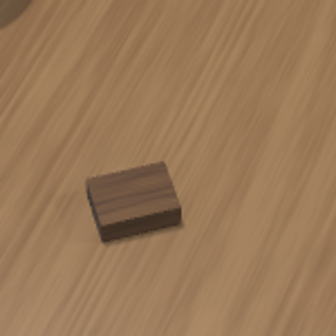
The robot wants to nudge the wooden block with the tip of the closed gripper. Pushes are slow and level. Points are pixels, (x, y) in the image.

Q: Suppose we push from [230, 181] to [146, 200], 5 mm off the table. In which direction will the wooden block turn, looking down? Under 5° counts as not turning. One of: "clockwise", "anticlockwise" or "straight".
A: straight
